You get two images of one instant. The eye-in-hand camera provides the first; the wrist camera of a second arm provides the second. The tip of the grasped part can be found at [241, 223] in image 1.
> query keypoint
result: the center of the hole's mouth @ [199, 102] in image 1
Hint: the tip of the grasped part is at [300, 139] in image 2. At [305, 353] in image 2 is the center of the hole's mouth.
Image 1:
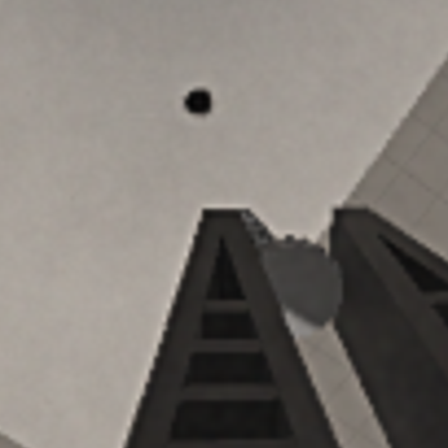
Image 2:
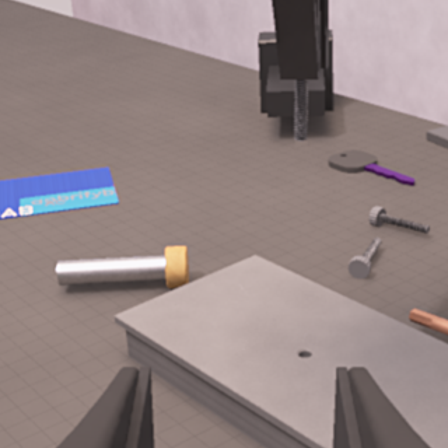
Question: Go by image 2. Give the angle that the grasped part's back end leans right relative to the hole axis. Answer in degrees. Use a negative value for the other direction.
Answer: 2

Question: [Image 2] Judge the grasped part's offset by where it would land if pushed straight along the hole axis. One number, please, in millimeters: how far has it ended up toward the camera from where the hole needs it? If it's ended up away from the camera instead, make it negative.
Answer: -3.5 mm

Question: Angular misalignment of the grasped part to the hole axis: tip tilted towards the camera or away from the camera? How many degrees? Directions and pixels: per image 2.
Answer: 3° away

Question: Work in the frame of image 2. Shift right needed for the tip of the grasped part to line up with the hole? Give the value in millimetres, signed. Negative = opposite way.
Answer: -0.3

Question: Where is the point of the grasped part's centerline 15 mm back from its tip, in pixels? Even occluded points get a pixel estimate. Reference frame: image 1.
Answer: [266, 255]

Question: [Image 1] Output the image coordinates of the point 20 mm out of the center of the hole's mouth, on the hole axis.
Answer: [213, 125]

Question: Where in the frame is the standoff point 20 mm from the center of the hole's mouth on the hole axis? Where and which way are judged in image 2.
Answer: [303, 302]

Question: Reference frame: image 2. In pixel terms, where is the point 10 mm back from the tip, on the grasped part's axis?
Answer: [301, 108]

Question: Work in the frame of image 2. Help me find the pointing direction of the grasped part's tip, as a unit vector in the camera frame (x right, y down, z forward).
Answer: [0.02, 0.87, 0.49]

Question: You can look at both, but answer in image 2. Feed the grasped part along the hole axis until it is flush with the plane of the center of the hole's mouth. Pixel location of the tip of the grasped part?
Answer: [305, 347]

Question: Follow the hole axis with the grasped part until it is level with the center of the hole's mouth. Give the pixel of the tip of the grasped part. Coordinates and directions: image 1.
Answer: [178, 105]
